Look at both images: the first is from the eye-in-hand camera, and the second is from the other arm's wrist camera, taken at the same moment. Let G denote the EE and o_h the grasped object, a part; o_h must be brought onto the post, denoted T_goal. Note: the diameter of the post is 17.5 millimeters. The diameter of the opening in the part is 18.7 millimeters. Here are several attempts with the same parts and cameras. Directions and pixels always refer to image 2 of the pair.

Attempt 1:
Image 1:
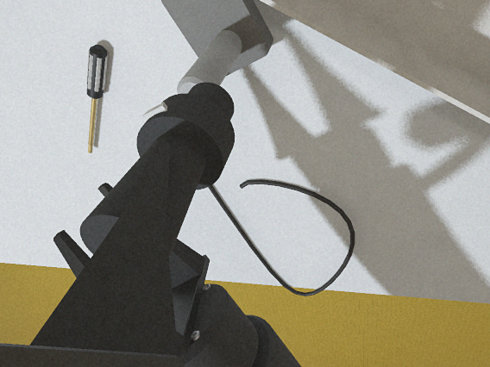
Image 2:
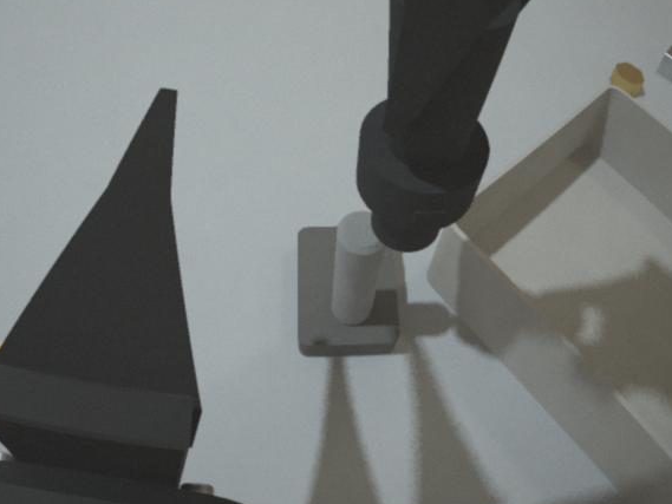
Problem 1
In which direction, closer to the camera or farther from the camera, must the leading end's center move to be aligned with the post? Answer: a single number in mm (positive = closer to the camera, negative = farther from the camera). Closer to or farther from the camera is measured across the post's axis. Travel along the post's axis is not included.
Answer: -1.2
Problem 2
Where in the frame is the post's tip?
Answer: [363, 229]

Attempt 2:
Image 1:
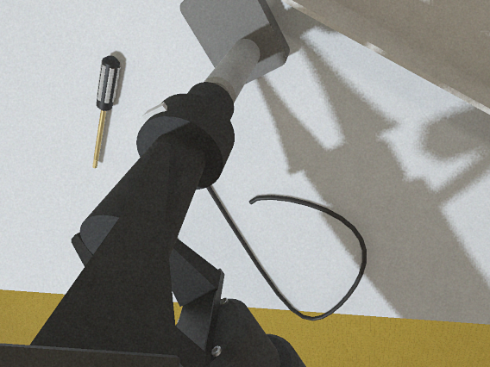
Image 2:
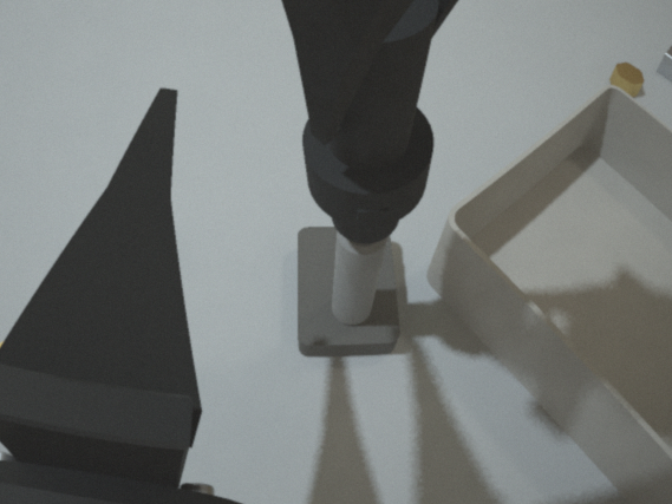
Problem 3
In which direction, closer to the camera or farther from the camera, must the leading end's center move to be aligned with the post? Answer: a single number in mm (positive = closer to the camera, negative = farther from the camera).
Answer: 0.1
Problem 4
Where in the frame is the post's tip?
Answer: [363, 229]
